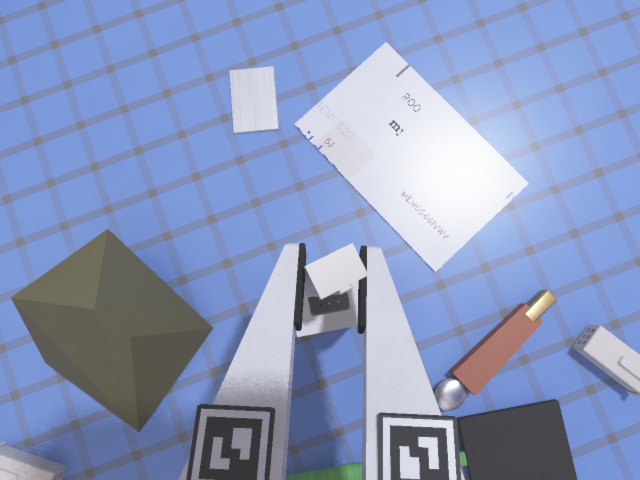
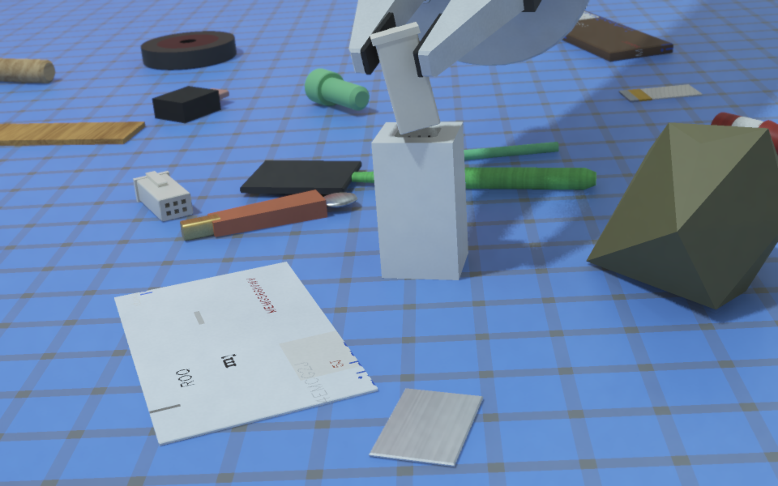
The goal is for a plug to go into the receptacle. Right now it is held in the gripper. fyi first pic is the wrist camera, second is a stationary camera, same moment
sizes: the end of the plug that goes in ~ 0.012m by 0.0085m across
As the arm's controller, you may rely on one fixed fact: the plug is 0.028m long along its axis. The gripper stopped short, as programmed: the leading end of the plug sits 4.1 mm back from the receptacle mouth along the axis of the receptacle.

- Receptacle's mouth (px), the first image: (328, 298)
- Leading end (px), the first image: (317, 276)
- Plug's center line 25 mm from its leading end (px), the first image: (334, 271)
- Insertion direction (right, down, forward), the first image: [0.02, 0.11, 0.99]
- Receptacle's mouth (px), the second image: (418, 132)
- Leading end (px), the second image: (419, 126)
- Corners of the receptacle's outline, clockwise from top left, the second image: (399, 127), (442, 127), (436, 137), (393, 137)
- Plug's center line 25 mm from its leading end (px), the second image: (396, 41)
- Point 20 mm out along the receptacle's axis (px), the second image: (414, 65)
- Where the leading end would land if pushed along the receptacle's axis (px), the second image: (420, 139)
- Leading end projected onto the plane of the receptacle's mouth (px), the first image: (318, 277)
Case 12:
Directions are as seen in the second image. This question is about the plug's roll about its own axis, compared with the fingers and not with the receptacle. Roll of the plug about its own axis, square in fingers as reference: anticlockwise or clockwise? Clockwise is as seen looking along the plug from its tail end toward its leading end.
Anticlockwise
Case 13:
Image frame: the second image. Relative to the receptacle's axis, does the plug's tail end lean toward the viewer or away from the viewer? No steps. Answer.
Away
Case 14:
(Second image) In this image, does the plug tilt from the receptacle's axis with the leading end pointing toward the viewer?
Yes
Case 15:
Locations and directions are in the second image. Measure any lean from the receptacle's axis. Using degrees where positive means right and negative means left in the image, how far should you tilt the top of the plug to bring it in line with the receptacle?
11°
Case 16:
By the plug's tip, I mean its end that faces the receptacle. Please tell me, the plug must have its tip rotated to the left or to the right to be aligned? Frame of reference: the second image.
To the left.
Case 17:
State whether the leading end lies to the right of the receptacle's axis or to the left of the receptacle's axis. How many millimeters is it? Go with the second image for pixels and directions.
Right, 0.5 mm
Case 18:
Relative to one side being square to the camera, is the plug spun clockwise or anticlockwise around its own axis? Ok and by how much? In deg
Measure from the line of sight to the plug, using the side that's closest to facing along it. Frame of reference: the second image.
Anticlockwise, 2°
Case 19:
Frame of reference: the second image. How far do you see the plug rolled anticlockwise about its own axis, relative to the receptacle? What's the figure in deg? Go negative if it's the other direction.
16
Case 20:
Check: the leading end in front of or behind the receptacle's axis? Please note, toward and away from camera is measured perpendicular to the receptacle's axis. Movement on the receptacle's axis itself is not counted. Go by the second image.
In front
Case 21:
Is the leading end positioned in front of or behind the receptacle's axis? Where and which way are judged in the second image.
In front
